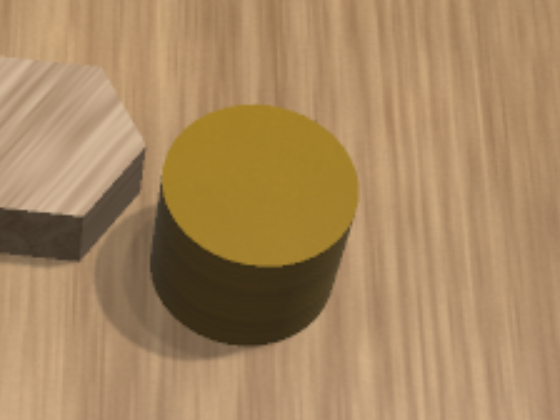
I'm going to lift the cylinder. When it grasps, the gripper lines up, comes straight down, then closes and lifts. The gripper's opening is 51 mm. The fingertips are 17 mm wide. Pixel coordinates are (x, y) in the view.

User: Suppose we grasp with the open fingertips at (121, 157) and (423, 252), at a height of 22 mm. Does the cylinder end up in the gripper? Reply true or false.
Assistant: true
